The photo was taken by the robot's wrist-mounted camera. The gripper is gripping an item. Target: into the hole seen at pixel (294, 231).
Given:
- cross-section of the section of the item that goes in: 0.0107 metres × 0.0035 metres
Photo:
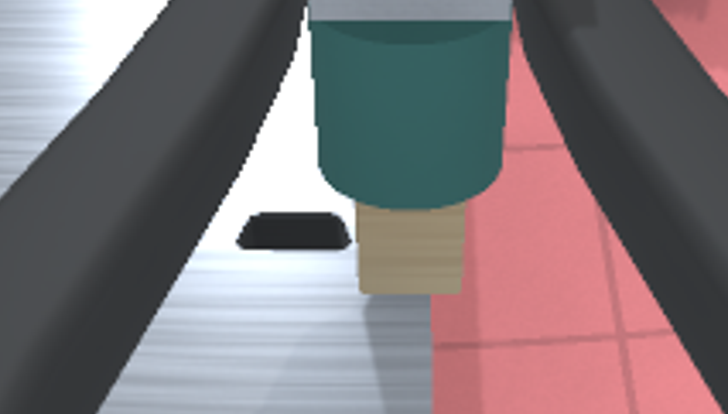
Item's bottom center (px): (410,281)
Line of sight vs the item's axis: 34°
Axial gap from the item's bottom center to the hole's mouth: 1.1 mm
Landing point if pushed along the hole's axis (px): (410,287)
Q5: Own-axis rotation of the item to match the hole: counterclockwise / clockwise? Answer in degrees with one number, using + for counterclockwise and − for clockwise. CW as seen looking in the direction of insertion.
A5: 0
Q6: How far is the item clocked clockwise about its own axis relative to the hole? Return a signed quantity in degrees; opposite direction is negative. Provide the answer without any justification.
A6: 0
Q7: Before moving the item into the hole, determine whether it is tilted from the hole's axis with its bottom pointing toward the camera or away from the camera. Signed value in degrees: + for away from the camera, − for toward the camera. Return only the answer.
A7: 3
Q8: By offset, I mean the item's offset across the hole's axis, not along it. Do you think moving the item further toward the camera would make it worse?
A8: Yes
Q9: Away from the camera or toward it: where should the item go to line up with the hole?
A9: Away from it
